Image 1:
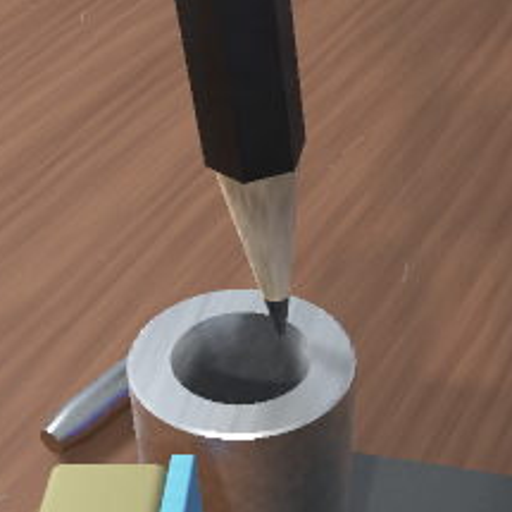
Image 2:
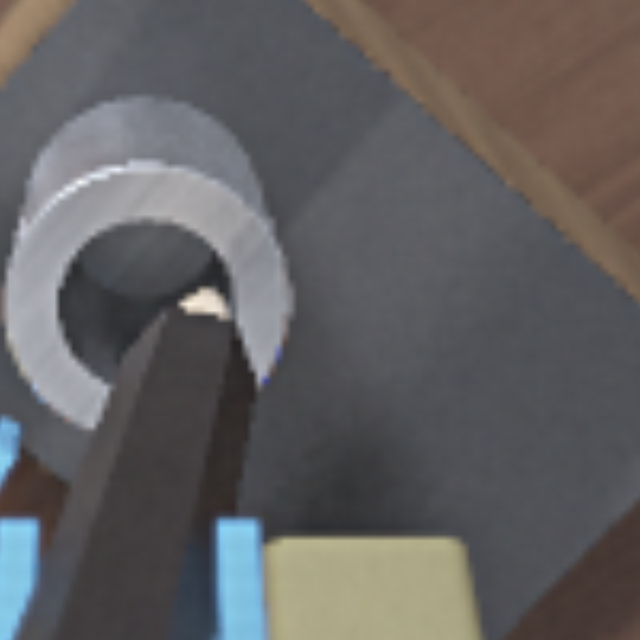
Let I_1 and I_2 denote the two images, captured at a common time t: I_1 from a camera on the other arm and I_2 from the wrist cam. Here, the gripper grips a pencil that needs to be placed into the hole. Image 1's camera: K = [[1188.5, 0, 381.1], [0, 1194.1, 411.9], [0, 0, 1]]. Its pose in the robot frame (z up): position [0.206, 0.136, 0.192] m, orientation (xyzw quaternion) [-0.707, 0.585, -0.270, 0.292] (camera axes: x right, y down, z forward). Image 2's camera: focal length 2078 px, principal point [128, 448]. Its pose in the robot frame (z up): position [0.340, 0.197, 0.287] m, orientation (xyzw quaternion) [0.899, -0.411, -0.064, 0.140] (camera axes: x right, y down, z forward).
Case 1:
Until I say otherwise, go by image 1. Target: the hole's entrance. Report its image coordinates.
[242, 356]
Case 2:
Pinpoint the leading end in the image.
[281, 332]
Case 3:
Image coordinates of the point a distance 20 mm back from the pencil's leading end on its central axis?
[261, 193]
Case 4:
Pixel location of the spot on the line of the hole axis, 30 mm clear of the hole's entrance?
[230, 123]
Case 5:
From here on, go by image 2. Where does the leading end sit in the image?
[212, 292]
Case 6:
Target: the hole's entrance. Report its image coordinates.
[147, 307]
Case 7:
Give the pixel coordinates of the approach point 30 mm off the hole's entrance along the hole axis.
[150, 400]
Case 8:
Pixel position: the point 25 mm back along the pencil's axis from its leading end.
[191, 368]
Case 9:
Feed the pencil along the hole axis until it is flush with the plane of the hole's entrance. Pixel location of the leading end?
[212, 291]
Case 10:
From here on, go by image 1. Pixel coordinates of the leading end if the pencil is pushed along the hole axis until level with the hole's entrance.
[281, 333]
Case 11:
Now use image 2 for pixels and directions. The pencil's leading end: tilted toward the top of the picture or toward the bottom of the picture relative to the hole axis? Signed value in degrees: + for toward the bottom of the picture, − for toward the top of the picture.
-0.5
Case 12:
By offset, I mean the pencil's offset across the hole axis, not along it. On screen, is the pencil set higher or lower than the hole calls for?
higher
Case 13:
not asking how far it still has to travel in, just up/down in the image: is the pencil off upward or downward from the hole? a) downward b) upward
b
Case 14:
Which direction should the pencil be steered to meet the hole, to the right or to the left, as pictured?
It should be steered to the left.
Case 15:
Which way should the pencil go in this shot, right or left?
It should go left.
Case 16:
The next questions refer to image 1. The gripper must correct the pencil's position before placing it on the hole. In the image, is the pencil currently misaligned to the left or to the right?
To the right
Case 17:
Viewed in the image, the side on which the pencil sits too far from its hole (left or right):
Right
